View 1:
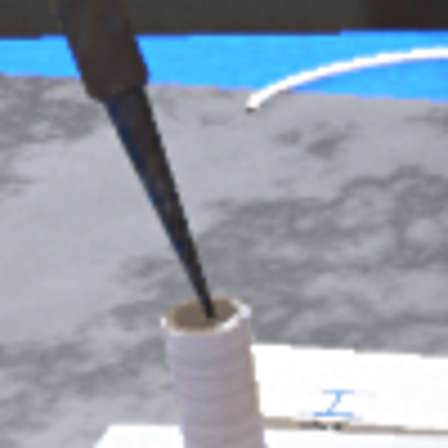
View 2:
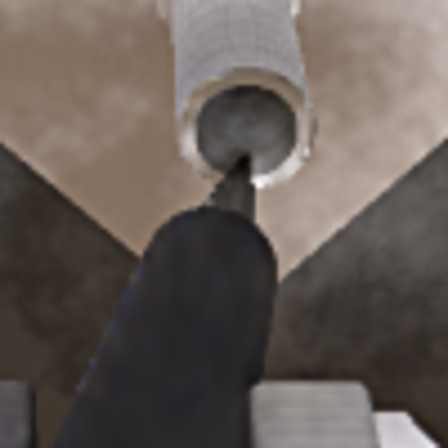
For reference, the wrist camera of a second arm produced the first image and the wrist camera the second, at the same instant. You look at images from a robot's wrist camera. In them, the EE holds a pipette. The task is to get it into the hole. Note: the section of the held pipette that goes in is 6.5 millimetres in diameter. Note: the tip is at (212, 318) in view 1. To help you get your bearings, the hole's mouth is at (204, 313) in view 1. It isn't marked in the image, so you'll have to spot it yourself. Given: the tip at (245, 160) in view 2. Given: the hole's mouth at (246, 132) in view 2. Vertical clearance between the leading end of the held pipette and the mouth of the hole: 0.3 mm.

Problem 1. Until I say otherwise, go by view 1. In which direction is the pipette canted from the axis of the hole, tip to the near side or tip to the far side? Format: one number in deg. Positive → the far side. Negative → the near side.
-12
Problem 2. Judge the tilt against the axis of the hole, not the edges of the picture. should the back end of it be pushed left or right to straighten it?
right
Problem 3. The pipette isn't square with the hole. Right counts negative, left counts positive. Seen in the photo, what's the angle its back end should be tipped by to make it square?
-13°
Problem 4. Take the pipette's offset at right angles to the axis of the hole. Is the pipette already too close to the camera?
Yes
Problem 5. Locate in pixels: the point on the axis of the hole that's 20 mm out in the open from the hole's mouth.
(185, 187)
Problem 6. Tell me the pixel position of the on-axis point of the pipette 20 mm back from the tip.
(161, 189)
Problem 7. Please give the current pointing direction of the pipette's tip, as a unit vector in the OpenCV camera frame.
[0.32, 0.90, 0.29]
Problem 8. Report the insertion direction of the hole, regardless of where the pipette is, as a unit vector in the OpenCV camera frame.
[0.08, 0.89, 0.45]
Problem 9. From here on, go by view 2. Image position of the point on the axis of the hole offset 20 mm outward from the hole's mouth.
(260, 248)
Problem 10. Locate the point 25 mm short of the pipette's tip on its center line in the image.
(223, 232)
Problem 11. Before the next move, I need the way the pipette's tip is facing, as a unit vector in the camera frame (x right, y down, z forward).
[0.10, -0.14, 0.99]
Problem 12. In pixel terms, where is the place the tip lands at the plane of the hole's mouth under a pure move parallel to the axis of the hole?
(245, 159)
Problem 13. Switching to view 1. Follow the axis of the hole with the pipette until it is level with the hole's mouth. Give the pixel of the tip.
(213, 320)
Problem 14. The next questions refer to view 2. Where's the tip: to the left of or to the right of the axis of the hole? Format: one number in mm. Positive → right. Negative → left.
0
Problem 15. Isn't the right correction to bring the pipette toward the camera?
Yes
